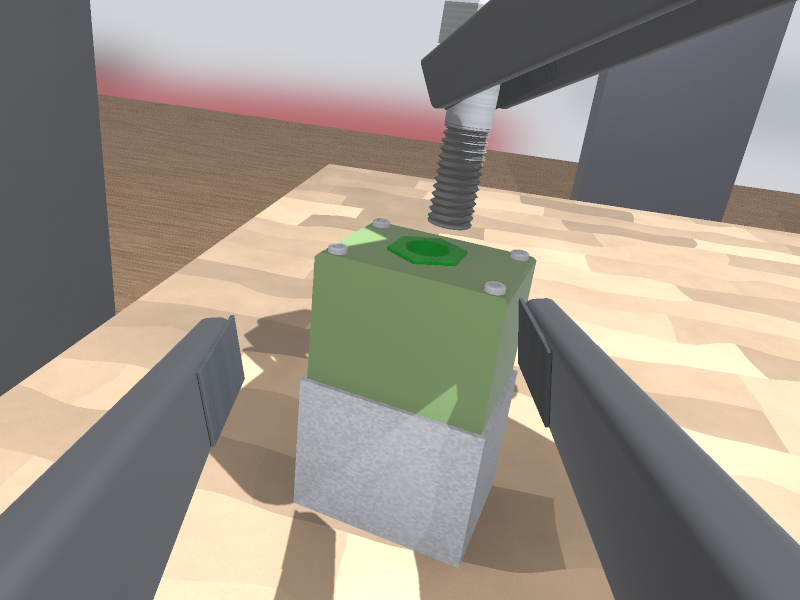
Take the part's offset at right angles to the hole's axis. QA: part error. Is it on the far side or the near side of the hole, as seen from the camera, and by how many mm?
Far side, 6.5 mm
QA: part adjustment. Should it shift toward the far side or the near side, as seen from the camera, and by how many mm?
Near side, 6.5 mm
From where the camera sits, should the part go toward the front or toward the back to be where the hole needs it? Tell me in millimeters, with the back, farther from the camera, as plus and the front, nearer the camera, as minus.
-6.5 mm
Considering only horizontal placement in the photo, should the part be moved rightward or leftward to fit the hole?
It should be moved leftward.
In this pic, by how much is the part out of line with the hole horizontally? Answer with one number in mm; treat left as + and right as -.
-5.9 mm
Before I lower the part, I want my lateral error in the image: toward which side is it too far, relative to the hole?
The right.
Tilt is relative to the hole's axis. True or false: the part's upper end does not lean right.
false
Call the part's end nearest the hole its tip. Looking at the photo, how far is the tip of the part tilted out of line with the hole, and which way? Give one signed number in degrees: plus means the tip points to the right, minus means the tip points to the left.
-2.2°
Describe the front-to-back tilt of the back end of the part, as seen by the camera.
Leaning away from the camera
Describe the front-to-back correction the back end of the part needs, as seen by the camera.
Leaning toward the camera
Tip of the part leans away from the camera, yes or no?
No
